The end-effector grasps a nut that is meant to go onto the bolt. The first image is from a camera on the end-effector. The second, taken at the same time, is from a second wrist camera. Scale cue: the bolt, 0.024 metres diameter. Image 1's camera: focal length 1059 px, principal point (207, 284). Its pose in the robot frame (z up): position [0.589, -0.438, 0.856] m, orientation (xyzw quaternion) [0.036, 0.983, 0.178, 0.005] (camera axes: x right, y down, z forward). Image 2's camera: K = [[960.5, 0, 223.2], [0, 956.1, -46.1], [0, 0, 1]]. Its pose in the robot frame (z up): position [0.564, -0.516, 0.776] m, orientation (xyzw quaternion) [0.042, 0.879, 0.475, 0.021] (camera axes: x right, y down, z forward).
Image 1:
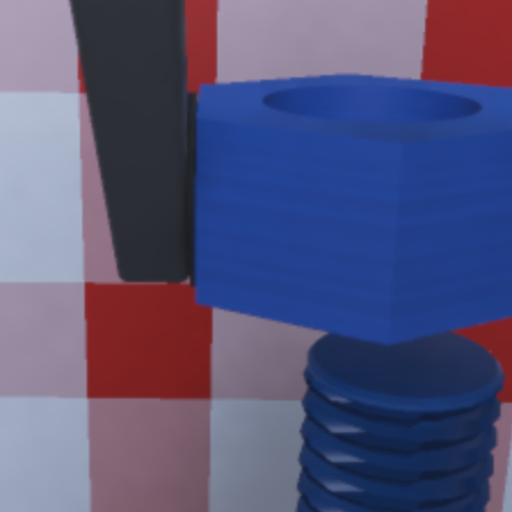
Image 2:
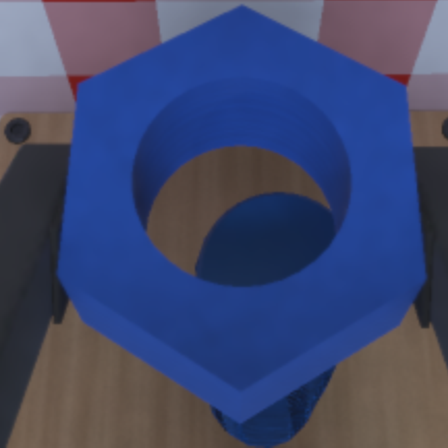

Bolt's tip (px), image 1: (403, 357)
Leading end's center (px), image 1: (359, 274)
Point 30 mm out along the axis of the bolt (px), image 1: (426, 108)
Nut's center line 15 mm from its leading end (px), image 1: (367, 149)
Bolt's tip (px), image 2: (281, 272)
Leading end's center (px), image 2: (240, 234)
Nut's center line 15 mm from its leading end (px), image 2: (241, 192)
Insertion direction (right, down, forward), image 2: [0.00, 0.55, 0.84]
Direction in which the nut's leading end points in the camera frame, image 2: [0.01, 0.56, 0.83]
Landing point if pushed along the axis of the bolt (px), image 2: (240, 255)
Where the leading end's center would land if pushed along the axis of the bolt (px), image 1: (354, 348)
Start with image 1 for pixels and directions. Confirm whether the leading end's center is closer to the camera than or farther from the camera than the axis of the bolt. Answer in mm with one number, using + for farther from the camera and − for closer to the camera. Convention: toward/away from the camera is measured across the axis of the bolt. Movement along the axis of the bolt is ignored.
+1.3
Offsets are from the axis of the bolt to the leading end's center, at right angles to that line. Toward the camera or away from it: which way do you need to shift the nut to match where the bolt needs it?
Toward
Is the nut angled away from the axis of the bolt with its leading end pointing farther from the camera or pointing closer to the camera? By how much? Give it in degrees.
1° closer
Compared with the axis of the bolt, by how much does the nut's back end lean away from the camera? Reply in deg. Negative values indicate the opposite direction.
+1
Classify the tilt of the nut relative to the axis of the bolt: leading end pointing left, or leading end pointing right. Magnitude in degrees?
1° right
